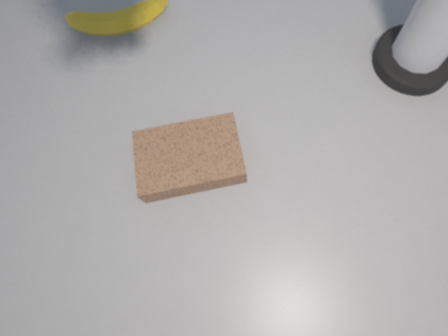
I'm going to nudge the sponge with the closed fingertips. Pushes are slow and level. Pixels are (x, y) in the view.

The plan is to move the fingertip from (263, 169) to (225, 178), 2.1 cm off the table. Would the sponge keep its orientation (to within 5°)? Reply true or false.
false
